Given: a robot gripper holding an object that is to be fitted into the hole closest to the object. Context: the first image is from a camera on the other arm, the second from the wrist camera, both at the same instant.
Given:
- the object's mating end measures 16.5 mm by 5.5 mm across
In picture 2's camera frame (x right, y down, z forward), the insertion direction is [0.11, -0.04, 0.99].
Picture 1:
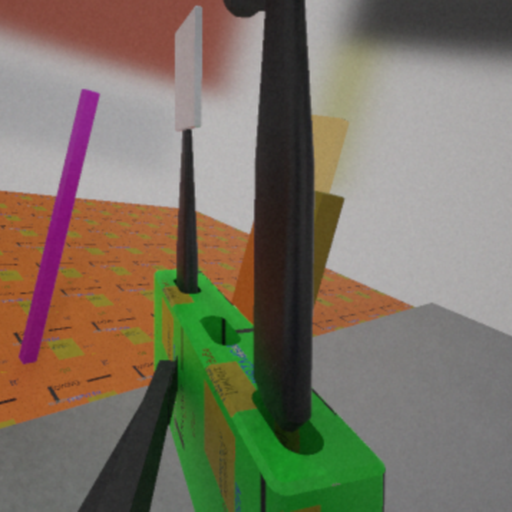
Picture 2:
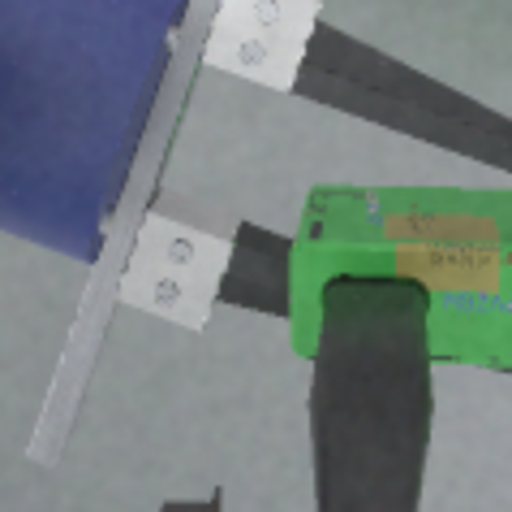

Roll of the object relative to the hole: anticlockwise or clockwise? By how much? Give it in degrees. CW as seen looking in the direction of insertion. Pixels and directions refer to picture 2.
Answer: 0°

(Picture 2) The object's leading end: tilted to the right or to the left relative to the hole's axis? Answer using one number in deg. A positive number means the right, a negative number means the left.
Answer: 0

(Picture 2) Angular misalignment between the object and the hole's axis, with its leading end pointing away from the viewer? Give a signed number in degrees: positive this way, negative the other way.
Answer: 0

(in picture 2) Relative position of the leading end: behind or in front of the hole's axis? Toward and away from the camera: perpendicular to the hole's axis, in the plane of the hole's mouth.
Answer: in front
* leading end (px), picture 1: (279, 413)
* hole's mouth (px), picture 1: (284, 417)
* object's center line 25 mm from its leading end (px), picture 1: (281, 282)
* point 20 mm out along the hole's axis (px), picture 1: (285, 312)
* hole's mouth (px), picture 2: (375, 298)
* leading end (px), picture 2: (375, 294)
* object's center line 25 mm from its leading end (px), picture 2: (373, 346)
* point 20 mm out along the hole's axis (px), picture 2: (374, 340)
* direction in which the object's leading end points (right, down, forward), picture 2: [0.11, -0.03, 0.99]
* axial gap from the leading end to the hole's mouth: 1 mm
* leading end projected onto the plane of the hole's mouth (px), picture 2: (375, 292)
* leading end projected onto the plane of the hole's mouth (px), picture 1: (279, 418)
